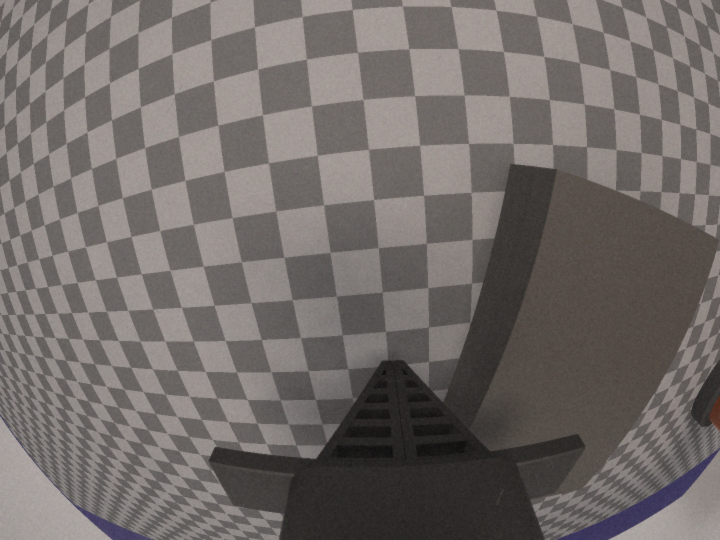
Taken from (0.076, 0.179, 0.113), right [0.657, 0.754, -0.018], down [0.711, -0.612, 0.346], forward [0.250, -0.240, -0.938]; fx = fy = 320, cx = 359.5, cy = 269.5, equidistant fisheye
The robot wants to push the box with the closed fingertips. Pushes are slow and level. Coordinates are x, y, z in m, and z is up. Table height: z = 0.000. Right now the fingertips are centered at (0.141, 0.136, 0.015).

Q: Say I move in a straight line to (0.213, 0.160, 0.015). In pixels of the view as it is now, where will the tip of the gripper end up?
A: (519, 422)

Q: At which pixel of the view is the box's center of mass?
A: (572, 377)

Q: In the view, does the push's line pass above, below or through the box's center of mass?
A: Below it

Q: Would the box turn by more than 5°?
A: Yes
